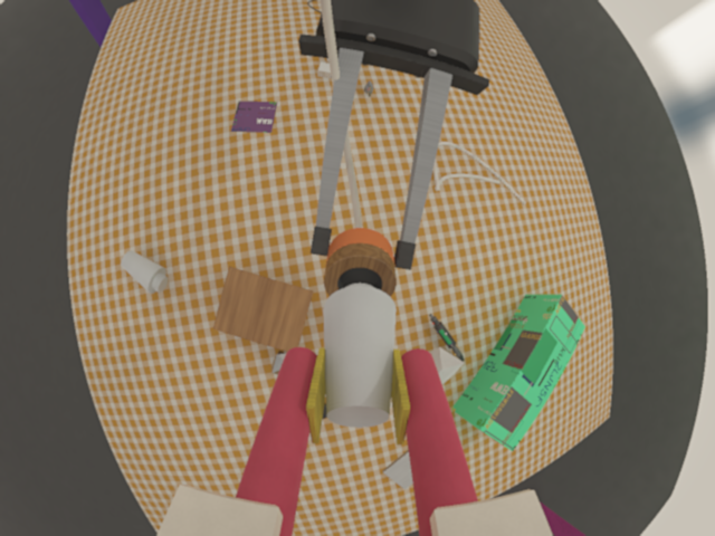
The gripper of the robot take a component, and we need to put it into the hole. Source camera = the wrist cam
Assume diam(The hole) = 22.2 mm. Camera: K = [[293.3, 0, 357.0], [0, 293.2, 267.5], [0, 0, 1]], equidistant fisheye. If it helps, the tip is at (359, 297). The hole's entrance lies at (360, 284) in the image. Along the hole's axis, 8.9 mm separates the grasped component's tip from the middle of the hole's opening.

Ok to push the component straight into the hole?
Yes. It's lined up and straight, so guide it straight in.
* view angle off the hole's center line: 43°
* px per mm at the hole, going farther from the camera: 1.5
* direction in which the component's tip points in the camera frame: [0.02, -0.64, 0.77]
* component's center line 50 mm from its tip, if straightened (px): (358, 397)
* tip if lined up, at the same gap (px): (359, 297)
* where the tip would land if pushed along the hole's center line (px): (360, 284)
